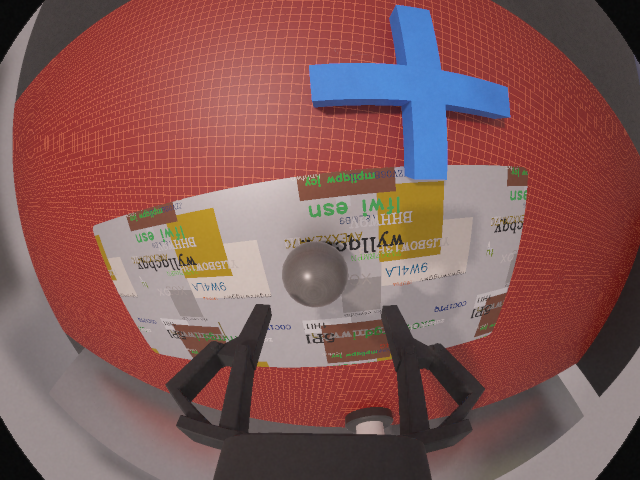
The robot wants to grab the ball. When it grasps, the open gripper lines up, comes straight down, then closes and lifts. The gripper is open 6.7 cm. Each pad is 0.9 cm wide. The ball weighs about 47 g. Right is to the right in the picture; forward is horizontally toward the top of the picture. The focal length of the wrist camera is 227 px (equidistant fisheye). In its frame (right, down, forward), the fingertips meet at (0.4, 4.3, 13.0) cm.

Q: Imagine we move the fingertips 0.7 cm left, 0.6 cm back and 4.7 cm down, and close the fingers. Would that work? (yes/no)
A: yes
